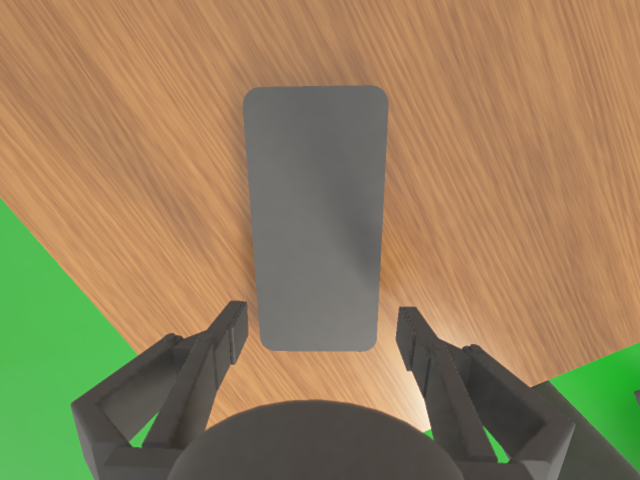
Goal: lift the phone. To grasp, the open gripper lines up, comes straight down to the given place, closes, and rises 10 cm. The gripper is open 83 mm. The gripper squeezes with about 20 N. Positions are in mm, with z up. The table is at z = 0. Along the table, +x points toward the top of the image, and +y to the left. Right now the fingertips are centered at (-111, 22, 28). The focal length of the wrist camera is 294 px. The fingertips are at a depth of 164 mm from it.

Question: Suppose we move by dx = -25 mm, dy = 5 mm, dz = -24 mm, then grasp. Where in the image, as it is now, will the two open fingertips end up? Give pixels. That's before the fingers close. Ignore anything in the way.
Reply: (253, 331) and (378, 336)

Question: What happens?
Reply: It's held firmly, and lifts cleanly.
